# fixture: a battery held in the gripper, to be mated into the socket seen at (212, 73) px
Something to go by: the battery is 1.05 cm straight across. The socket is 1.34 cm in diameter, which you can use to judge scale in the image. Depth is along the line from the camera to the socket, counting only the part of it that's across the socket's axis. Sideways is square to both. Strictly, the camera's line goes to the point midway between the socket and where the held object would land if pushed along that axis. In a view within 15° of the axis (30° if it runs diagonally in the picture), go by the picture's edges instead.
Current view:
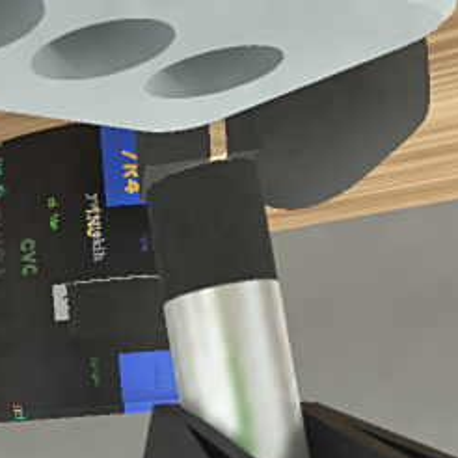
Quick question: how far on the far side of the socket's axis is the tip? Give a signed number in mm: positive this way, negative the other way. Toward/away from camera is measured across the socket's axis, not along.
-5.5

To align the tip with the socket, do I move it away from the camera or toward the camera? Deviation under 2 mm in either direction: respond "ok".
away

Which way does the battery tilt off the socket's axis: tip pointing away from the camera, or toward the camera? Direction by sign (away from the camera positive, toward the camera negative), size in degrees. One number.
3

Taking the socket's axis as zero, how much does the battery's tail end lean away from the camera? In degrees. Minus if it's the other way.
-3

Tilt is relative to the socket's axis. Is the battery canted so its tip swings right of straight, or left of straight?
Left

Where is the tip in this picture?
(199, 177)

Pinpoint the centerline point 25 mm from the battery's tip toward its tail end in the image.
(240, 419)

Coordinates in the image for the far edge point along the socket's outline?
(212, 93)

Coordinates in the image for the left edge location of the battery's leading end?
(146, 191)

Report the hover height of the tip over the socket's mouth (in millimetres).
11.9 mm

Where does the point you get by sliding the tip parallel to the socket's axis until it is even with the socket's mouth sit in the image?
(191, 59)
